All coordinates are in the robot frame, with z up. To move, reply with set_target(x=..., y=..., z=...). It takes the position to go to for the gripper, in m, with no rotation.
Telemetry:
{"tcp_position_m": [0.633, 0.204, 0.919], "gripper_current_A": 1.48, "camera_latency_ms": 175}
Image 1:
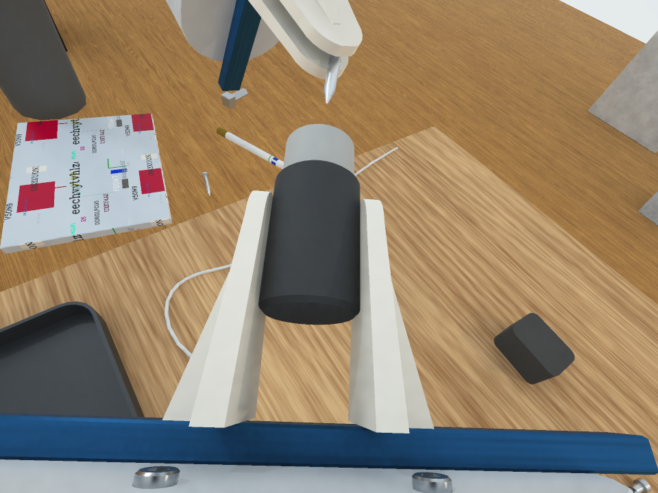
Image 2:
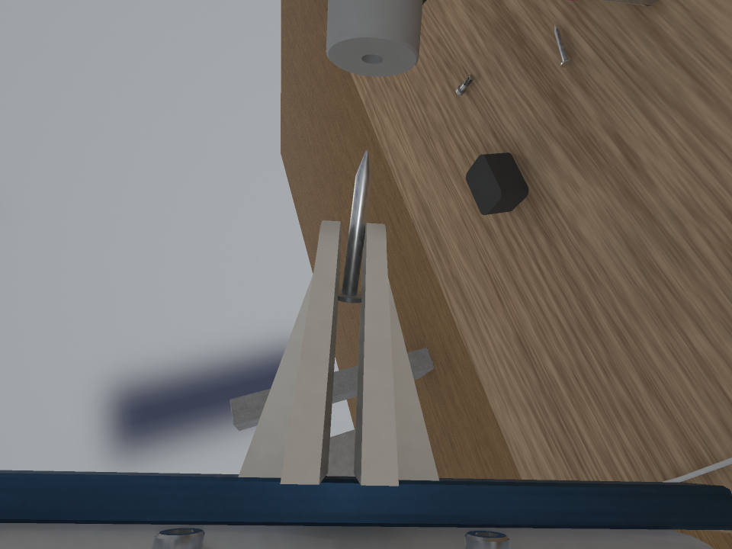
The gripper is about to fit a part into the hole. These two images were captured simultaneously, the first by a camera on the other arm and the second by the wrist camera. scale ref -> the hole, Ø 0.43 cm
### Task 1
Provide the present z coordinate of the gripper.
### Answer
0.919 m
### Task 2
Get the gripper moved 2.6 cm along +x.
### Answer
set_target(x=0.659, y=0.204, z=0.919)
